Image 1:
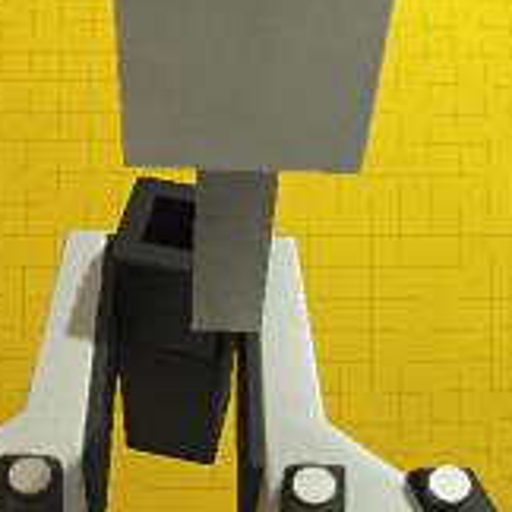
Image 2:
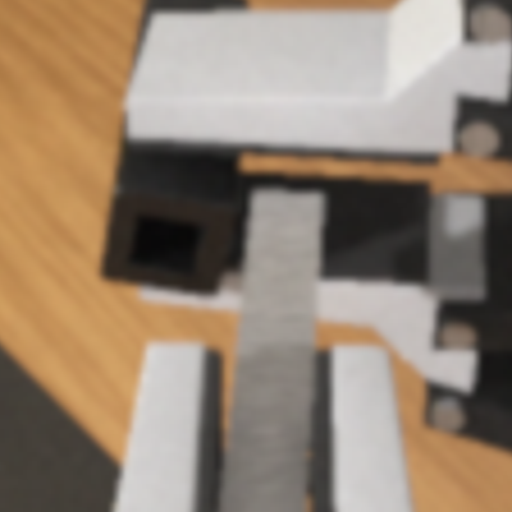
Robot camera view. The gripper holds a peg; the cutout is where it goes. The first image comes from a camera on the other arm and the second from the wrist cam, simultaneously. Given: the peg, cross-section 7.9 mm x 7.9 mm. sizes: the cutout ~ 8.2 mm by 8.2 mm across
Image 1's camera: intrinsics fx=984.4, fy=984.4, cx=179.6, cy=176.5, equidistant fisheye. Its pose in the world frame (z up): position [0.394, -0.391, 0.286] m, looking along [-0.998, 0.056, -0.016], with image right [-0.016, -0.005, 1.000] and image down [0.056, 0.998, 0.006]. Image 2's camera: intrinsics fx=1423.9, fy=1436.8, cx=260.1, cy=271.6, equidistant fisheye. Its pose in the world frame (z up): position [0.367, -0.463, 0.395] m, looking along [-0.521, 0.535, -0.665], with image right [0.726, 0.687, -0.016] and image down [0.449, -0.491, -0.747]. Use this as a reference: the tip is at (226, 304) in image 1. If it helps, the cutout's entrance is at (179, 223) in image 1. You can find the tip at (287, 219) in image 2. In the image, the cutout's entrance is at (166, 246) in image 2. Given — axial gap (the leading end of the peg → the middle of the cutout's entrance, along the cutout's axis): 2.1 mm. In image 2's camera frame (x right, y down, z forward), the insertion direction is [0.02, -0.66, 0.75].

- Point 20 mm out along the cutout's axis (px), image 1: (179, 106)
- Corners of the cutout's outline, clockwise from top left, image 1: (156, 195), (216, 205), (203, 252), (140, 241)
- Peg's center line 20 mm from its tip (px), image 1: (235, 179)
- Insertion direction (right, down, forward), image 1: [0.00, 0.70, 0.71]
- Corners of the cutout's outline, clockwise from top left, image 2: (138, 214), (206, 226), (194, 276), (128, 265)
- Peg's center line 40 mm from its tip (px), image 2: (266, 482)
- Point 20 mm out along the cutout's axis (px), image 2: (154, 364)
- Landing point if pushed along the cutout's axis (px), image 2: (287, 208)
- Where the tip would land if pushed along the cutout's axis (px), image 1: (225, 315)
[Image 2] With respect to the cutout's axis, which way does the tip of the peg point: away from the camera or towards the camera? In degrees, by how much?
0°
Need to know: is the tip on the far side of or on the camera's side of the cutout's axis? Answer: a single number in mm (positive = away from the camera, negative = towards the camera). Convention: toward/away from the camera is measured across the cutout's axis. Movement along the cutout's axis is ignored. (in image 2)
-6.9
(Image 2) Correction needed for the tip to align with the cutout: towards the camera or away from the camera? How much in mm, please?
Away, 6.9 mm
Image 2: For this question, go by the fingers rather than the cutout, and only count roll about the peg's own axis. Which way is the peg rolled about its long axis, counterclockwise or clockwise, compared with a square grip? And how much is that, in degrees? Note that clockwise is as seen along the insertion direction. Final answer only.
0°
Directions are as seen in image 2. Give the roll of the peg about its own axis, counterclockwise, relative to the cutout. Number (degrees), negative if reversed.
11
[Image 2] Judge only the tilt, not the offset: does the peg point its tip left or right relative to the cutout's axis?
Right
